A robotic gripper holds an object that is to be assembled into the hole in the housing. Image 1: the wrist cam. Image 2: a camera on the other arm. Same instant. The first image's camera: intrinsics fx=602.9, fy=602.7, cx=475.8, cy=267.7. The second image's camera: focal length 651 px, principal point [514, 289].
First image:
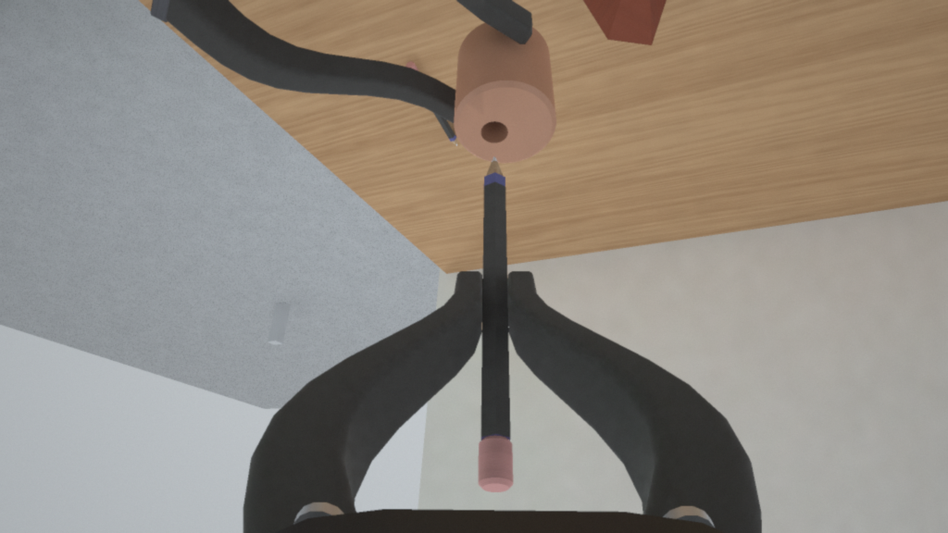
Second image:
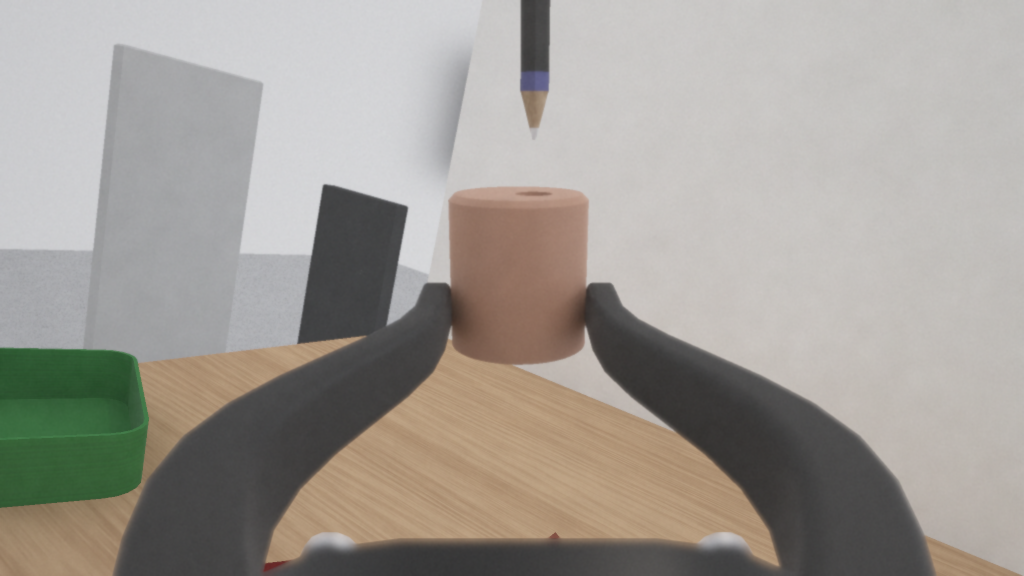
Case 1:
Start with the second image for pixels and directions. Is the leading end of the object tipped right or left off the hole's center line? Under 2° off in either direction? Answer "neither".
neither
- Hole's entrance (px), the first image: [494, 132]
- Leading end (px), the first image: [494, 157]
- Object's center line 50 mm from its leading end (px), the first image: [494, 272]
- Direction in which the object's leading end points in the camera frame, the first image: [0.02, -0.78, 0.62]
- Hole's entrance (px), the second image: [533, 193]
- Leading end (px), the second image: [534, 140]
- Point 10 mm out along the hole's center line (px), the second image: [534, 153]
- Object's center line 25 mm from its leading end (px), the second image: [534, 33]
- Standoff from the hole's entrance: 13.4 mm
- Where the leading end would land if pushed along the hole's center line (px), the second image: [533, 193]
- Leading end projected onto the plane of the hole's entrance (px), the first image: [494, 132]
